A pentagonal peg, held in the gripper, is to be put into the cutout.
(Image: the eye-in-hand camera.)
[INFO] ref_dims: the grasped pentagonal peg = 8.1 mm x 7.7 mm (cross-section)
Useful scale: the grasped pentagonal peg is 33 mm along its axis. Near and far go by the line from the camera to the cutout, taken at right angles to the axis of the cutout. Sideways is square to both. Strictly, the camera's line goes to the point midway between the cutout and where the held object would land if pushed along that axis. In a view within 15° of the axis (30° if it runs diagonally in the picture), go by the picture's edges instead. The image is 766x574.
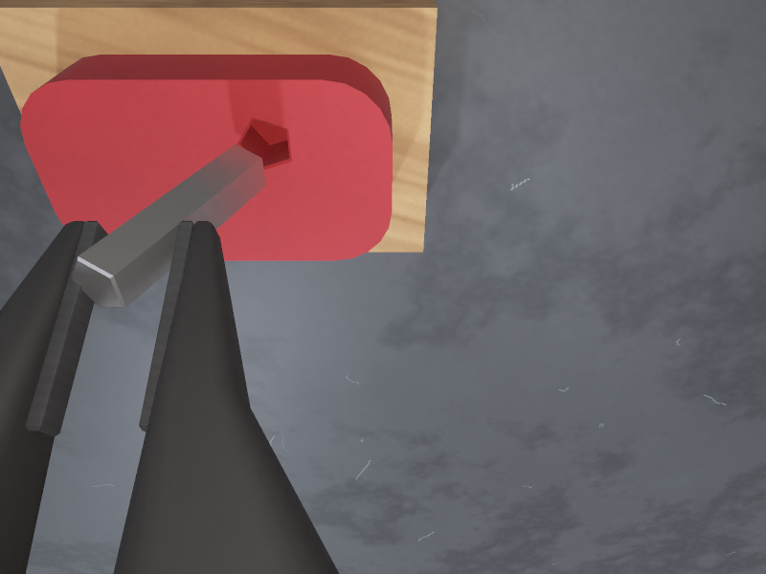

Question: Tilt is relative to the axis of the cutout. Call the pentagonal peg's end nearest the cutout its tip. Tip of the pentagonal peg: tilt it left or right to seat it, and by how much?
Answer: Left by 19.3°
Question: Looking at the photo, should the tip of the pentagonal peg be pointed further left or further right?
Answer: It should be pointed further left.
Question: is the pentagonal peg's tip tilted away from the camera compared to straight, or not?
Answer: no
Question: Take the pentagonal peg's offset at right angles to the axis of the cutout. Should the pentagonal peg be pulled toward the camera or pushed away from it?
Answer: pulled
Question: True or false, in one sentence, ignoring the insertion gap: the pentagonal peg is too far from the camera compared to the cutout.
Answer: True, it is too far from the camera.
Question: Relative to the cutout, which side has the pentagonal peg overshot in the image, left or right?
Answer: Left
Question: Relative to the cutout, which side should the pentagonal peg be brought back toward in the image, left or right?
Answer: Right
